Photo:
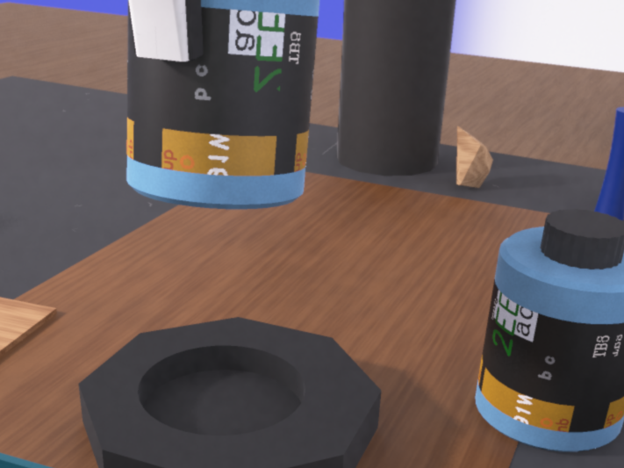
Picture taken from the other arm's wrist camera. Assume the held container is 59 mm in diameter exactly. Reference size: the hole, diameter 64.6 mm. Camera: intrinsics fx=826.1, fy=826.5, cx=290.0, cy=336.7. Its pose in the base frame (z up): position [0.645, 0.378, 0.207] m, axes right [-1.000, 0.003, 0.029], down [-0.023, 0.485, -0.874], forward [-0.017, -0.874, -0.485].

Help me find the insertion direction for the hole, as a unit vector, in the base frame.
[0.00, 0.00, -1.00]
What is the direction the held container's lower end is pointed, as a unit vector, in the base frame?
[0.05, 0.13, -0.99]
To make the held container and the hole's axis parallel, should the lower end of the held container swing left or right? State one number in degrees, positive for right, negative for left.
3
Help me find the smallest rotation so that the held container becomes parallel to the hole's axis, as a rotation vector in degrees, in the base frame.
[-7, 3, 0]
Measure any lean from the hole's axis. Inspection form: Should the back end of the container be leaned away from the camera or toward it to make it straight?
The back end should be leaned 7° toward the camera.
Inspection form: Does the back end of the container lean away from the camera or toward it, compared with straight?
The back end leans 7° away from the camera.
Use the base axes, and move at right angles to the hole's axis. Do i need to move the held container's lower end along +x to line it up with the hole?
no
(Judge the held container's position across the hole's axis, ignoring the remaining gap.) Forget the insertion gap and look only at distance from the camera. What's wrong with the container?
Too close to the camera.
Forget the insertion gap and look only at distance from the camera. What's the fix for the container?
Move it away from the camera.
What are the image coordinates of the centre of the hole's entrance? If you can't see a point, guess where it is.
(222, 386)
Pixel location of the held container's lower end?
(216, 190)
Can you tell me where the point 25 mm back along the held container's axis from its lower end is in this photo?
(219, 114)
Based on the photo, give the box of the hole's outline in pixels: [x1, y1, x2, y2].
[137, 345, 304, 435]
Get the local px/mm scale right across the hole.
2.6
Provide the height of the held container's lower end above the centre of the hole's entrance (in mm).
80
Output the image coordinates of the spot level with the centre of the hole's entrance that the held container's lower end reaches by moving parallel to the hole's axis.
(219, 391)
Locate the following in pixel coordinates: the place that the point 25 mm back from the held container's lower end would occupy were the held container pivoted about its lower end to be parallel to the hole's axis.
(214, 115)
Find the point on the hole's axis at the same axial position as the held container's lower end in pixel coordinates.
(219, 187)
